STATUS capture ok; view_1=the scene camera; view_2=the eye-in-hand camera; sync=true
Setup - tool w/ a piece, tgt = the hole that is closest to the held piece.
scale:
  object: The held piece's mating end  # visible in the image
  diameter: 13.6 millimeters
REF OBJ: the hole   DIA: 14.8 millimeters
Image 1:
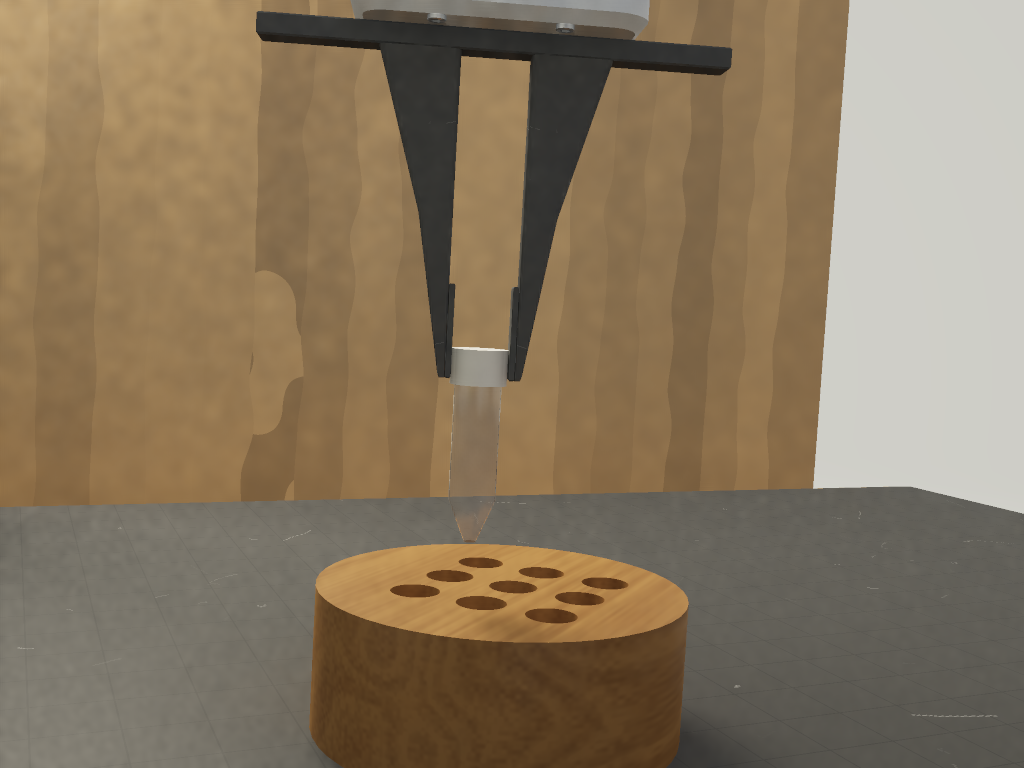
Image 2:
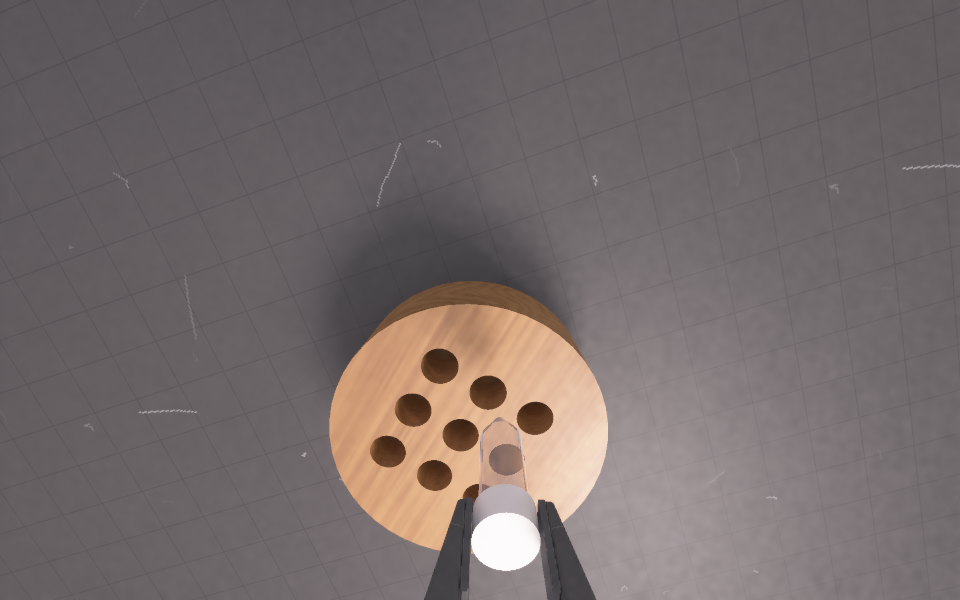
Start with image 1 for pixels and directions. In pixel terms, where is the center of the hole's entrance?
(481, 602)
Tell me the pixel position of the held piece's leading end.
(469, 541)
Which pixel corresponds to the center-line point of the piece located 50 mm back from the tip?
(478, 368)
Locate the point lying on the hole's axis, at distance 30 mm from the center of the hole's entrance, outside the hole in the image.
(487, 499)
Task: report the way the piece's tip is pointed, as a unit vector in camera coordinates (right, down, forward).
[-0.06, 1.00, 0.07]
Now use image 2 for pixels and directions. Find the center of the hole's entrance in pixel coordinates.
(488, 392)
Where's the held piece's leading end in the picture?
(499, 421)
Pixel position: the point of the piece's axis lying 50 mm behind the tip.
(505, 524)
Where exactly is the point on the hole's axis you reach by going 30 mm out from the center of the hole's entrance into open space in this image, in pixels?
(488, 433)
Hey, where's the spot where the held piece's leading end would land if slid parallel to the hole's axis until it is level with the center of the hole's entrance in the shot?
(498, 398)
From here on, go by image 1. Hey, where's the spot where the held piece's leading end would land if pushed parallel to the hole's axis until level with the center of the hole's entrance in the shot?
(466, 600)
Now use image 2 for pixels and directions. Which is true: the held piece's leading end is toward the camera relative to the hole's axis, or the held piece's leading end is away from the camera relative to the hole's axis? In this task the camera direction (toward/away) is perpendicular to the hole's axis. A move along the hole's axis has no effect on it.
Away
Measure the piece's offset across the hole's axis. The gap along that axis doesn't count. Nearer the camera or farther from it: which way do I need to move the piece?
Nearer the camera.
